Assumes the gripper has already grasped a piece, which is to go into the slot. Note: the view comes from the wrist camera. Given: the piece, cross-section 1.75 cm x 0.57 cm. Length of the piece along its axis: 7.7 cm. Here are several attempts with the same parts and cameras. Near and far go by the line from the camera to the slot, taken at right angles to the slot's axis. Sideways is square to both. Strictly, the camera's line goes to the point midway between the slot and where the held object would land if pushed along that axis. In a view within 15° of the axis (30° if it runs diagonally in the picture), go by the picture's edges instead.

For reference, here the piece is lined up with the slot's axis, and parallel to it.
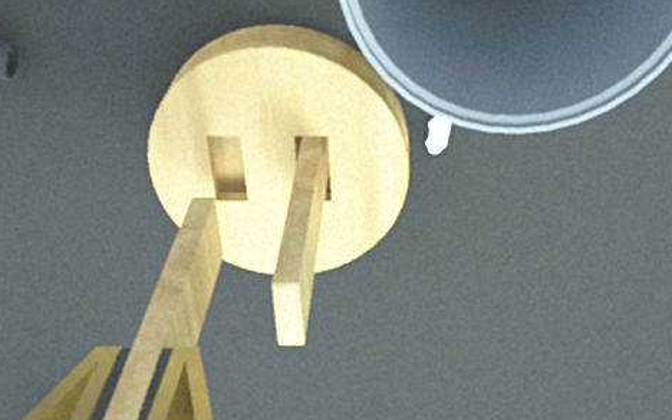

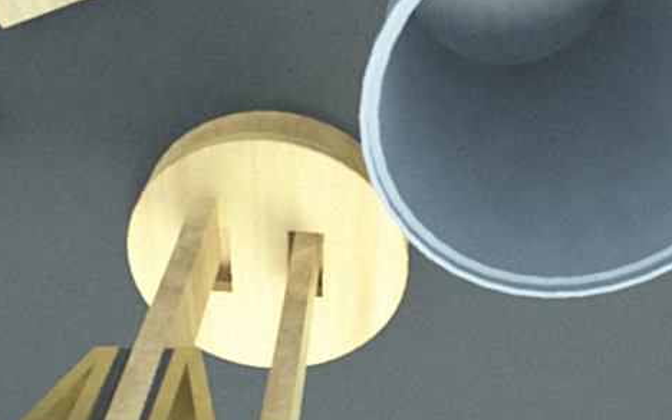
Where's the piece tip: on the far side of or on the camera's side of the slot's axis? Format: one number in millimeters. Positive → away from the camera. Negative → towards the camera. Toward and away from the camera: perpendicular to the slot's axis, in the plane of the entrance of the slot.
-10.5

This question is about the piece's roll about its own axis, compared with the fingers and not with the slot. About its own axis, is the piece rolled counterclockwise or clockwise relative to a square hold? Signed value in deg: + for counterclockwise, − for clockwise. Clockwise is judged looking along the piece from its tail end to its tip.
-2

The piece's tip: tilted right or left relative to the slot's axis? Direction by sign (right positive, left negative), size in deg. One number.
0

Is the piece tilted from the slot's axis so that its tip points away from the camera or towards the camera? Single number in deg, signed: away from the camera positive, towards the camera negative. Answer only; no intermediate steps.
0

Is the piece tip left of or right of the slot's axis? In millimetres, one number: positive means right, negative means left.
-3.9

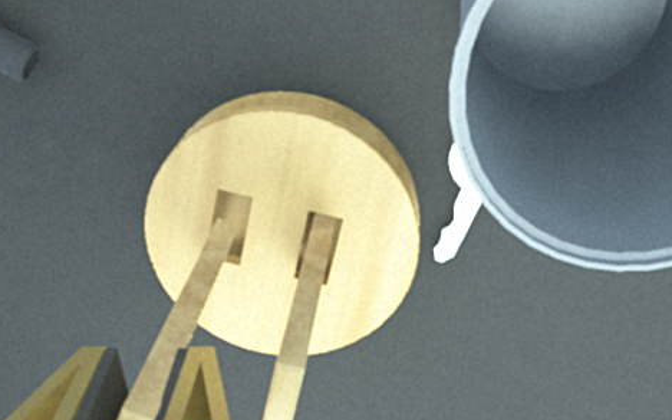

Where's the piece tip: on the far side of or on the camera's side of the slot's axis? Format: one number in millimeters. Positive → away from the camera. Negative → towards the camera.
2.3

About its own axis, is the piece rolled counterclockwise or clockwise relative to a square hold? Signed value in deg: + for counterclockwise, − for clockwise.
-25

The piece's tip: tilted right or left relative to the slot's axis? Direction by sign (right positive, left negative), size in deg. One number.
0

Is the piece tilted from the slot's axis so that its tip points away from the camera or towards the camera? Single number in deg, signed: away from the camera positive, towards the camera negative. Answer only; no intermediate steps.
0

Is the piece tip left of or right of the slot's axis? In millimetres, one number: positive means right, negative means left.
-0.5

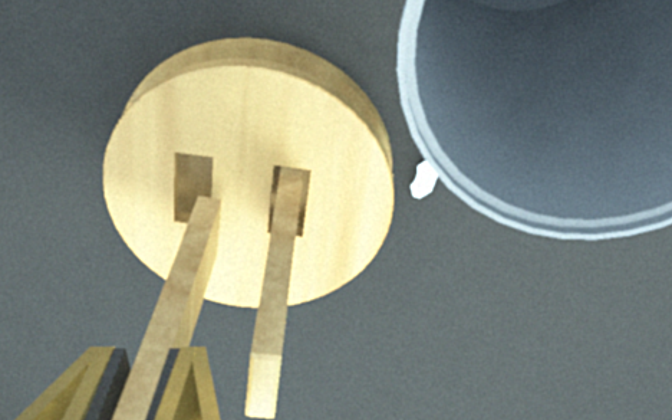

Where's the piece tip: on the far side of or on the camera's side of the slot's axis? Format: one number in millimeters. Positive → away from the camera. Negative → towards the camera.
5.6

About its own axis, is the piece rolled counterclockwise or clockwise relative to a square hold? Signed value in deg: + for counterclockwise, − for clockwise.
-11

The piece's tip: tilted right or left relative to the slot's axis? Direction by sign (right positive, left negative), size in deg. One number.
2

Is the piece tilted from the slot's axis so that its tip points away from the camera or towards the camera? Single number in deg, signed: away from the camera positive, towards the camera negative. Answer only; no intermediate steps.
1

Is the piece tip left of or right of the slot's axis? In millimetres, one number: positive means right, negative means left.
6.1

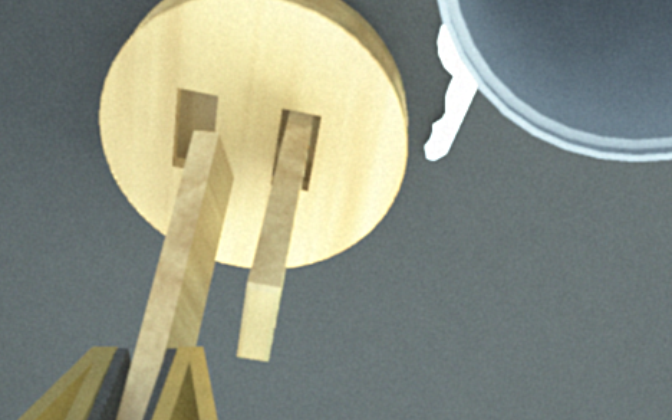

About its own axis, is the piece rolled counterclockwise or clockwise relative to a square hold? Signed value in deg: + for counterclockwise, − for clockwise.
1

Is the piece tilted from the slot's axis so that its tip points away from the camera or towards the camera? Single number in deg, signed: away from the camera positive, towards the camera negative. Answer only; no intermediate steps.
-25

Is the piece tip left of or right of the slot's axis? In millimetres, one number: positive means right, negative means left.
6.2

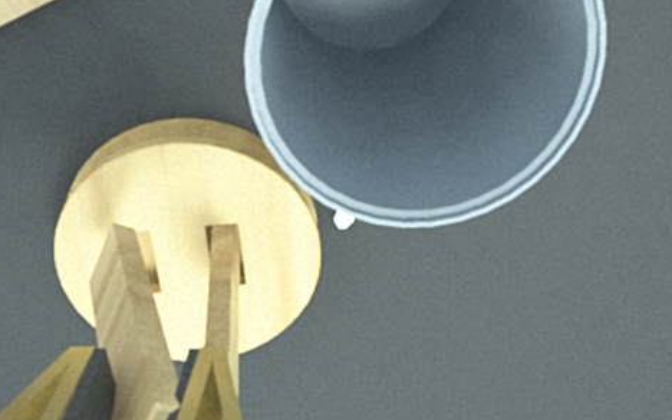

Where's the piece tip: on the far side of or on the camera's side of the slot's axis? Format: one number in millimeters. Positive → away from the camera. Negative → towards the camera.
-13.4

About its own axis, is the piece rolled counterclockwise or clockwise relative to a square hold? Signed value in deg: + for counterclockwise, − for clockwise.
-28

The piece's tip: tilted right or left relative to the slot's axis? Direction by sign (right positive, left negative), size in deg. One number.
-12

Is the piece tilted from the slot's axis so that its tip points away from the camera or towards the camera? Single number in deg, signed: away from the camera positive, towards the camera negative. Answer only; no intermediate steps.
8

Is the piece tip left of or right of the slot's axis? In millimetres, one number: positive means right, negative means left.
-7.5

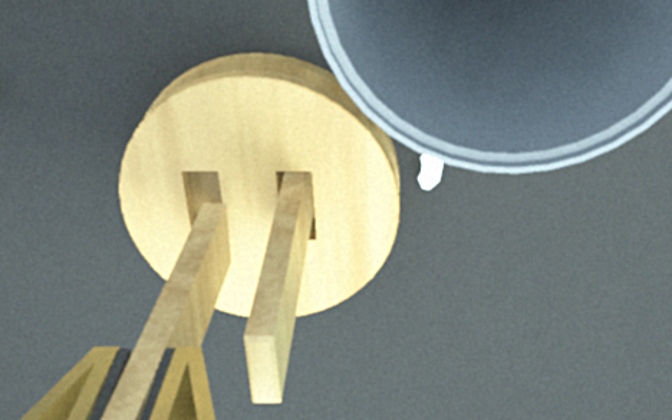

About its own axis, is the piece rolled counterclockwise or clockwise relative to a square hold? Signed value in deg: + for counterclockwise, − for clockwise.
-2

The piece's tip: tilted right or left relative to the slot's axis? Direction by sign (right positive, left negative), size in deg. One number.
2

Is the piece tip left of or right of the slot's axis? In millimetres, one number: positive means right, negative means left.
5.4

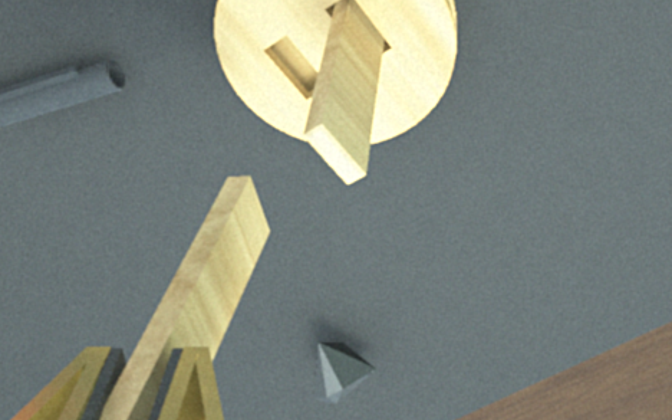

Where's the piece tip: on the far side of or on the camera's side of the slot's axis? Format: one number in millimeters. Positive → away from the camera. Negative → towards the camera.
-1.1

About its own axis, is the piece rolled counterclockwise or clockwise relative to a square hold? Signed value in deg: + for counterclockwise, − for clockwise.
10

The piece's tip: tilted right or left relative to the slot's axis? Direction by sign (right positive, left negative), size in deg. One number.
6

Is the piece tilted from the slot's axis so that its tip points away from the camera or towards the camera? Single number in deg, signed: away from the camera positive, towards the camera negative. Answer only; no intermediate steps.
-3

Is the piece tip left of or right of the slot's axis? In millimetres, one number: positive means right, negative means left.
-1.8
